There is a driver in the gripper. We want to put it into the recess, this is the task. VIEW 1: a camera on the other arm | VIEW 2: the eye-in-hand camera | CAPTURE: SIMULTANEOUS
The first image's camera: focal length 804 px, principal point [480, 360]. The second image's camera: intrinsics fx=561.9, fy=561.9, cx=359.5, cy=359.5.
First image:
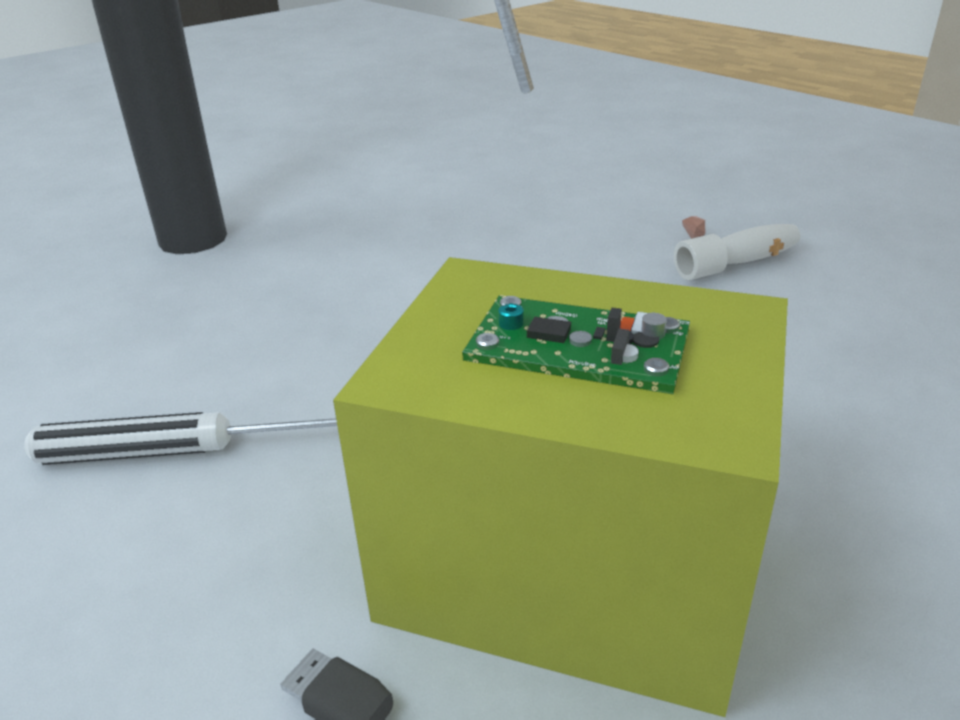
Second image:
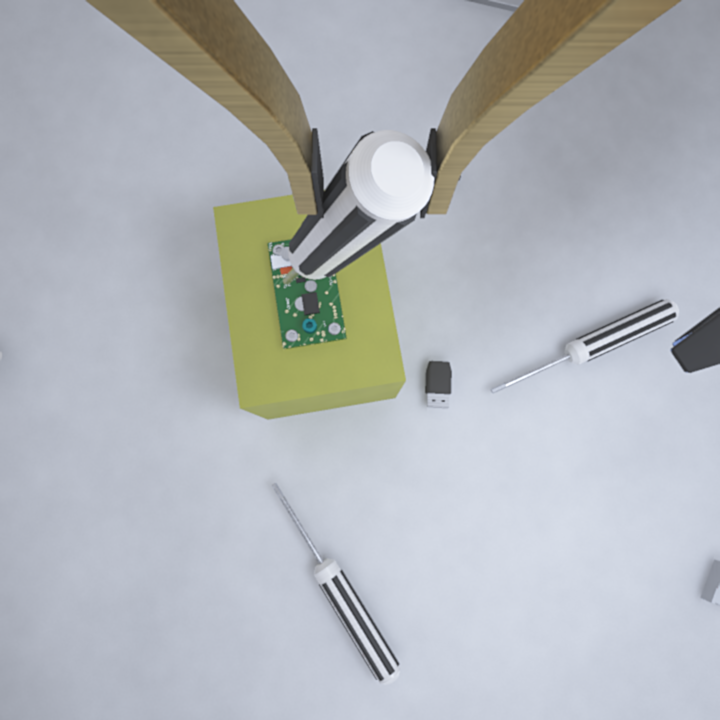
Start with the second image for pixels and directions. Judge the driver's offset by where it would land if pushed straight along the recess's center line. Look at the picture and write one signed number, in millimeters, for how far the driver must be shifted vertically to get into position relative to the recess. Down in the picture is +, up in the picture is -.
+4 mm

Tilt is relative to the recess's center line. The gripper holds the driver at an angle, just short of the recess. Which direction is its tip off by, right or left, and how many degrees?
Left, 15 degrees

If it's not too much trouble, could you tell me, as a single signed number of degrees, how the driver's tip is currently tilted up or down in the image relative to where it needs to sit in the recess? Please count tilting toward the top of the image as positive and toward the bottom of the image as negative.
+9°

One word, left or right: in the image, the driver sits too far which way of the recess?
left

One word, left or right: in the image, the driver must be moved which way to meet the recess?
right
